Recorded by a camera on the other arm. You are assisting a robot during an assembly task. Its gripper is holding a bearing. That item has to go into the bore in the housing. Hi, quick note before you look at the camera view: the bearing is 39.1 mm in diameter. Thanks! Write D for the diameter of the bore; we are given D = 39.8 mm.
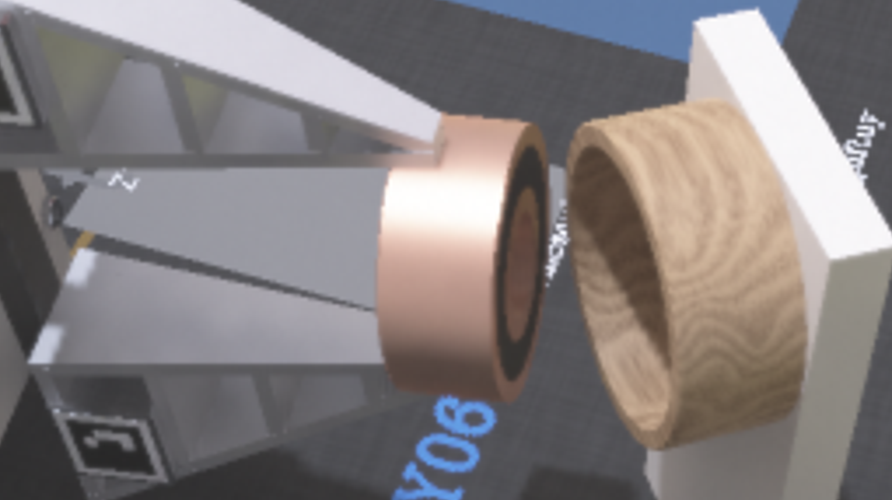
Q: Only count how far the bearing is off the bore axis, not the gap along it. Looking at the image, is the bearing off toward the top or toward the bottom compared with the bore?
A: It's off toward the top of the image.
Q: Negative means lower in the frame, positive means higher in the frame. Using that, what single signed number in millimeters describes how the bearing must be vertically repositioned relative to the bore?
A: -6 mm
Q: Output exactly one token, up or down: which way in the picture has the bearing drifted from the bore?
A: up
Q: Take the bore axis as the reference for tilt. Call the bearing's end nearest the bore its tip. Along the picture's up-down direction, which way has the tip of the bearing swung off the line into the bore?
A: Downward
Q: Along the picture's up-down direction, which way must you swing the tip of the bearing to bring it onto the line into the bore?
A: Upward
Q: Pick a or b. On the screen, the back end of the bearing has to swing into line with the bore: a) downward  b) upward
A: a
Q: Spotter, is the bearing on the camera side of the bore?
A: No
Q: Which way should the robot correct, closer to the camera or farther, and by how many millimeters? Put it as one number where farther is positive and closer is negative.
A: -10 mm
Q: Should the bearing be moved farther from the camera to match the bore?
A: No
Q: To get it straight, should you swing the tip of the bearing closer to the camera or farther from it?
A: farther
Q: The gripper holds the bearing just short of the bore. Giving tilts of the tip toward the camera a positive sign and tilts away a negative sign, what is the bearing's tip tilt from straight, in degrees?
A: +25°
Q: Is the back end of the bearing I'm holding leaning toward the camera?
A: No.
